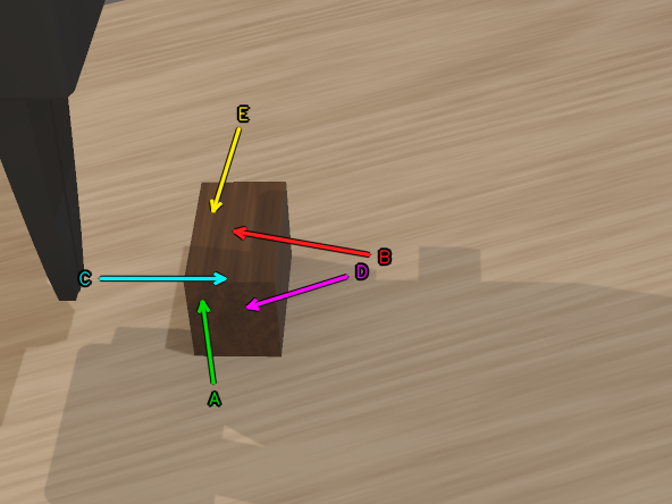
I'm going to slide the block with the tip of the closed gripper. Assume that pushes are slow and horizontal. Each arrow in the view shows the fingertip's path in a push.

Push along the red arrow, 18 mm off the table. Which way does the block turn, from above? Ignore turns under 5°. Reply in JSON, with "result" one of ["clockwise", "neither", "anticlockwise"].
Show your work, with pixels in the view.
The push goes from (368, 254) to (235, 231).
In the view, it goes mostly left.
The center of mass is at (240, 267). Projected to the push's height, it's at (240, 262).
The push's line passes above the center of mass.
Pushing left, above the center of mass, turns it counterclockwise.
Answer: {"result": "anticlockwise"}
